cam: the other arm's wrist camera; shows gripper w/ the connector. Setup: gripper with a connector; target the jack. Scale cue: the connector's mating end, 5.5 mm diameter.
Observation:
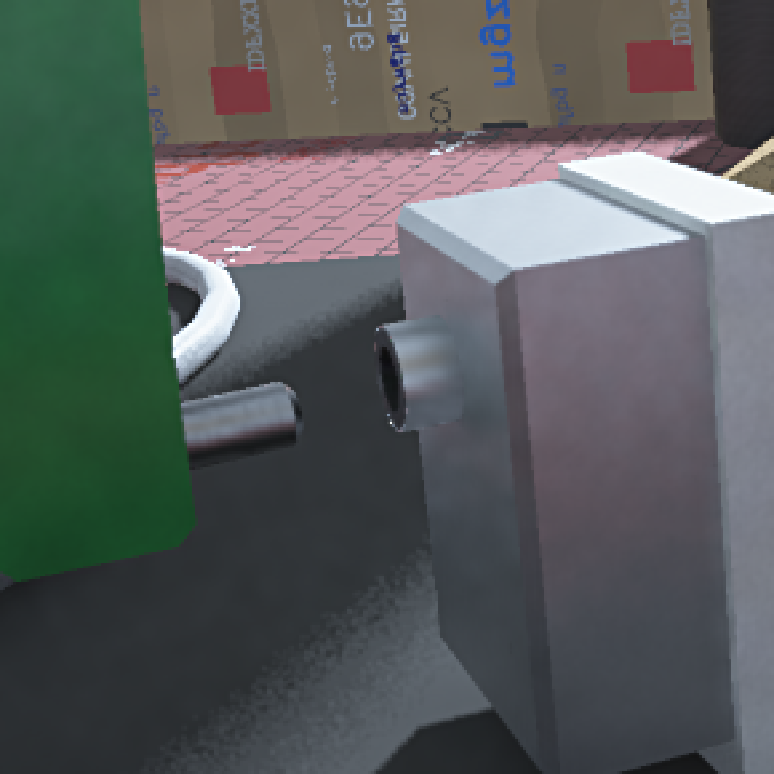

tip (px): [295, 412]
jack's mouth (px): [389, 378]
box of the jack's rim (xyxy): [380, 346, 399, 411]
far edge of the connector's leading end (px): [289, 413]
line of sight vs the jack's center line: 77°
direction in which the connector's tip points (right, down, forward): [0.91, -0.18, 0.37]
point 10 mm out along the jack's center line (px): [275, 401]
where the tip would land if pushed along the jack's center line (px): [394, 392]
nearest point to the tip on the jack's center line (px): [291, 397]
